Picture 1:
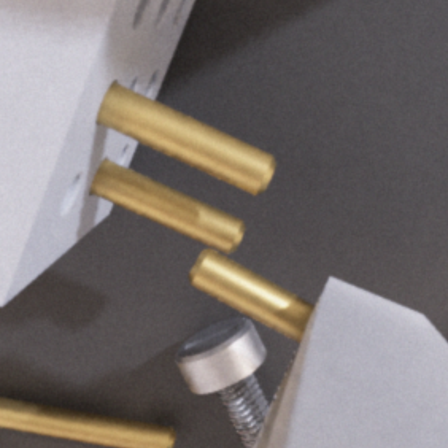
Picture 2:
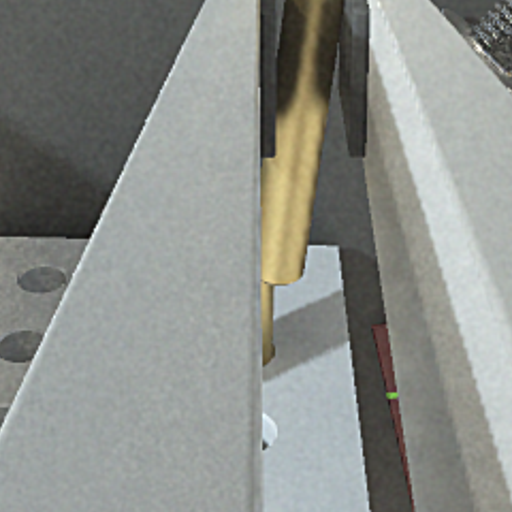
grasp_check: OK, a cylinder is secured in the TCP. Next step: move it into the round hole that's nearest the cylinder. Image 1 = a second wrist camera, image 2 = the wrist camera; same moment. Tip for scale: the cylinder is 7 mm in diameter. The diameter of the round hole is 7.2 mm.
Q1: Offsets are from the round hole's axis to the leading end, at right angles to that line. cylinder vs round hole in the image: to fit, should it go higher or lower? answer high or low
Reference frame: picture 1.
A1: high
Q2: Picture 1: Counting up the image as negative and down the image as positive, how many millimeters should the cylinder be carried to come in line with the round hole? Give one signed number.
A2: -2.3 mm
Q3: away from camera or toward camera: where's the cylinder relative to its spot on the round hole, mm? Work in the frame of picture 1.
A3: away from camera, 2.2 mm
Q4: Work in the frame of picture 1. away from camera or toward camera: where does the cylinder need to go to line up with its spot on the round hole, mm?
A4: toward camera, 2.2 mm
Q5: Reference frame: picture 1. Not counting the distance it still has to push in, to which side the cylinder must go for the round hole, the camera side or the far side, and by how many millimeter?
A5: To the camera side, 2.2 mm.
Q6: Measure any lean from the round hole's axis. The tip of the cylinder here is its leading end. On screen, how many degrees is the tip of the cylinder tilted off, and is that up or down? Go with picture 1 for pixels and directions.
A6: 5°, up
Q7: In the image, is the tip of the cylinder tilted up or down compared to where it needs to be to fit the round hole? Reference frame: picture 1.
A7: up
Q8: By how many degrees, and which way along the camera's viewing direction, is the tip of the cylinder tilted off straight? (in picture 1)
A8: 2° toward the camera
